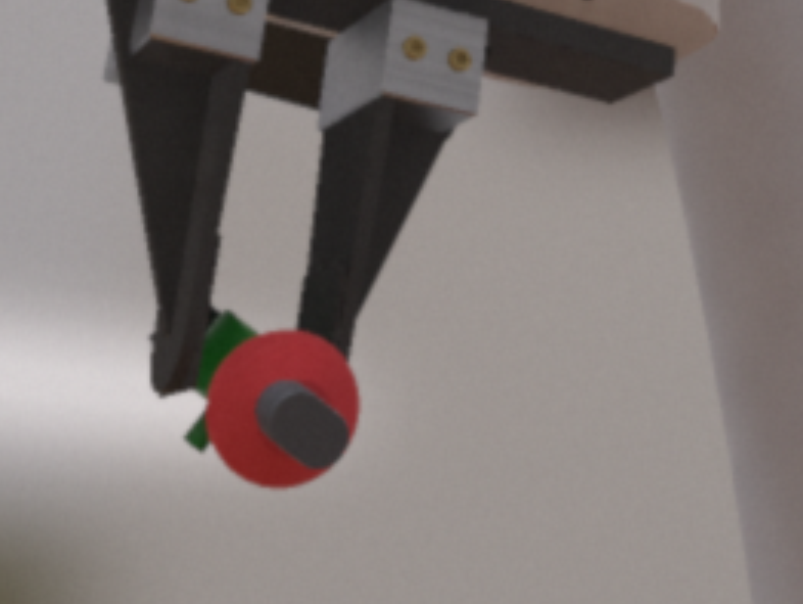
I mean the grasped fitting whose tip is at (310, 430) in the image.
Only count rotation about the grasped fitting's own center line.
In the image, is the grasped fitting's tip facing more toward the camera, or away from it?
toward
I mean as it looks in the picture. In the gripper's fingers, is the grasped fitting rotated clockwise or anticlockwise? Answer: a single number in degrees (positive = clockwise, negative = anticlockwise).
+26
